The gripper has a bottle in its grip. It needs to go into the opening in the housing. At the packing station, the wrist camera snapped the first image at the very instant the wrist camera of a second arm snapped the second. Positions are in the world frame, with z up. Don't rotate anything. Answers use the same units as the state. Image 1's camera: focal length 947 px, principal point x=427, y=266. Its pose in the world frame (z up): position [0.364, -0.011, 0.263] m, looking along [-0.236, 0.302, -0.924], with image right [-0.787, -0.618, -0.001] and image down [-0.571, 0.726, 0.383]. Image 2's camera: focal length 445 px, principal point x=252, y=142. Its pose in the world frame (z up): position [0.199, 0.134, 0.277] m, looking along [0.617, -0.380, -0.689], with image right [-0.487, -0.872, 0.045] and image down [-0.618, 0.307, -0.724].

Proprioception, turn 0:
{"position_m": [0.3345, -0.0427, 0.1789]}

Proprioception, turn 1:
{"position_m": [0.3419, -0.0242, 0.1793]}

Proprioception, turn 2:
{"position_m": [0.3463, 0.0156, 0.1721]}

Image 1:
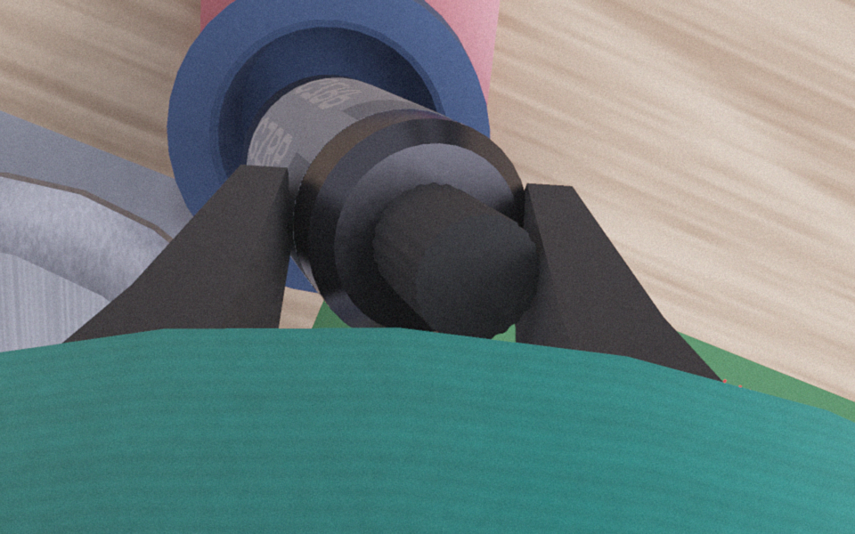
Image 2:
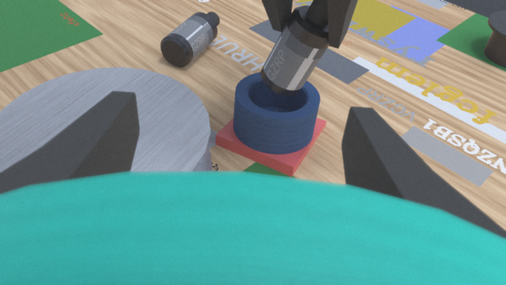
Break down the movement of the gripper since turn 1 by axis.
[0.0044, 0.0398, -0.0072]
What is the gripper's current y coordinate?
0.0156 m
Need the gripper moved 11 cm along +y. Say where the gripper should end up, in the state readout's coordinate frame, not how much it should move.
[0.3463, 0.1256, 0.1721]
